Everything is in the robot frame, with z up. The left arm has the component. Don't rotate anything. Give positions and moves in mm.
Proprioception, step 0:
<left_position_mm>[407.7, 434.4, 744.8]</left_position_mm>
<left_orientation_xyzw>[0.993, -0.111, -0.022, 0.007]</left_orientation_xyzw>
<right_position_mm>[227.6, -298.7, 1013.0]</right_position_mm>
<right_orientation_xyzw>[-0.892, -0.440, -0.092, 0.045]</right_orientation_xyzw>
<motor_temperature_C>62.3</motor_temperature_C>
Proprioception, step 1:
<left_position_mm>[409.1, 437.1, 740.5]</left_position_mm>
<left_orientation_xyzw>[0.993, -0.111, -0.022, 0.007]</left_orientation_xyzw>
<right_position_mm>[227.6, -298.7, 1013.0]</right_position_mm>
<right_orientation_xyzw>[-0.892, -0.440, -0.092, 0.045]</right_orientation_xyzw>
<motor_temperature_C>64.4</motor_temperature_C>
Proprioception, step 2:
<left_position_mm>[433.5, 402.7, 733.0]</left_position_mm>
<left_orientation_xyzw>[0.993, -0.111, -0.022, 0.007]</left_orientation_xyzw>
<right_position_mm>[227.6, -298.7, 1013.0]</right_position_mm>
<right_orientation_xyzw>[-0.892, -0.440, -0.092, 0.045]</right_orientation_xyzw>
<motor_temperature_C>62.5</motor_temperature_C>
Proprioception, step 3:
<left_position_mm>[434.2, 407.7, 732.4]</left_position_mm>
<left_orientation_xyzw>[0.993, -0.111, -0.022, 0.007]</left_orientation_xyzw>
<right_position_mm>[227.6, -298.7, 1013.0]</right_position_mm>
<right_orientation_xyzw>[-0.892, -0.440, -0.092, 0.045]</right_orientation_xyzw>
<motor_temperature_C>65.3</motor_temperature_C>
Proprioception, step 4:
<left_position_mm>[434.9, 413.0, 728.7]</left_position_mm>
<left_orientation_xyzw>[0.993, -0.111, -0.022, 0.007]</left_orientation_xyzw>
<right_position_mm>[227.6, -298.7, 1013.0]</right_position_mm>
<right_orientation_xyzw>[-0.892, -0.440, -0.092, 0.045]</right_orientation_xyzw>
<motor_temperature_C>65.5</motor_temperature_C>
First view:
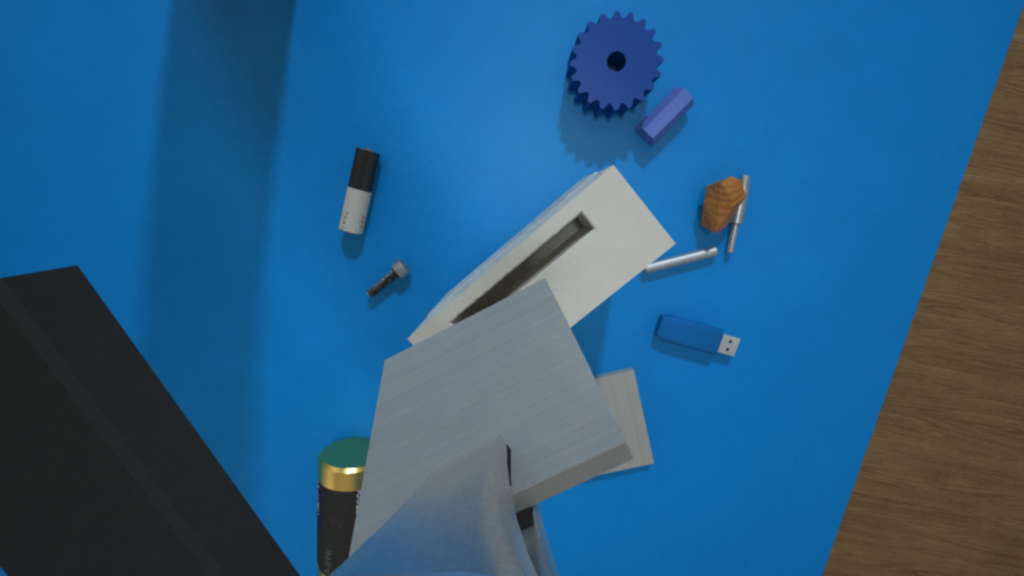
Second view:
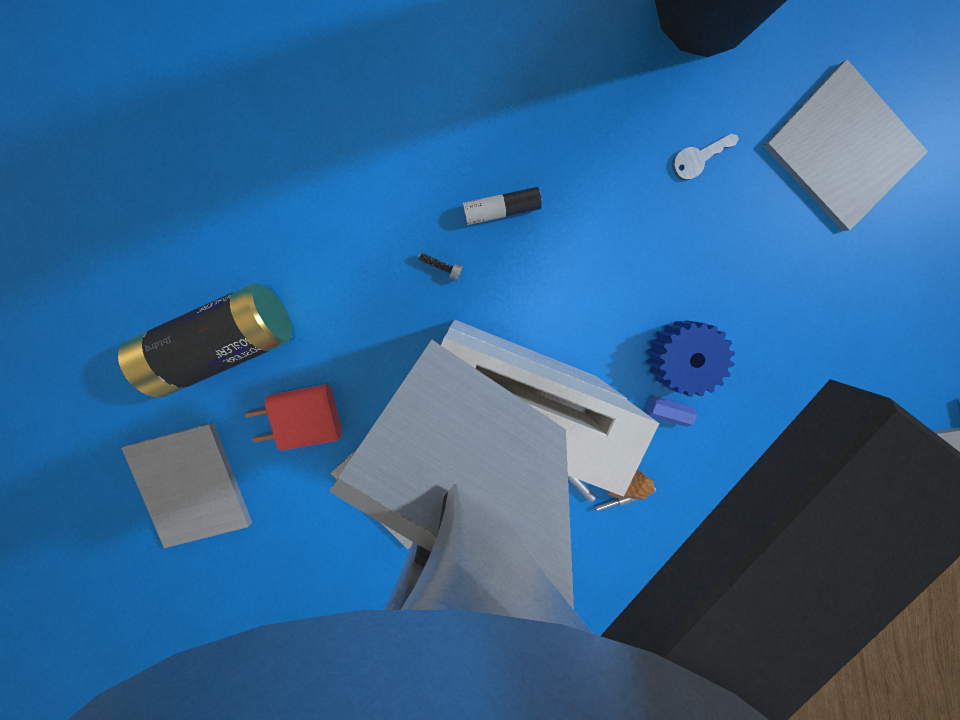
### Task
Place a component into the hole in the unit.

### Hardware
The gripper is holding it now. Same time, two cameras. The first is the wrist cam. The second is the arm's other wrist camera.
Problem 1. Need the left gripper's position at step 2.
[433.5, 402.7, 733.0]
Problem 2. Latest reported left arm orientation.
[0.993, -0.111, -0.022, 0.007]
